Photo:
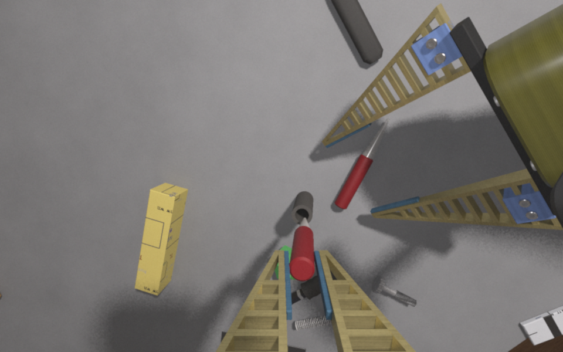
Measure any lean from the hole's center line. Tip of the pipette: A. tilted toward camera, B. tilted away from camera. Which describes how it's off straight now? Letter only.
B
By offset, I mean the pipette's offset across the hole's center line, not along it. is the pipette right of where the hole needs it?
yes
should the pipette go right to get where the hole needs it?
no
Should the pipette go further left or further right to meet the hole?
left
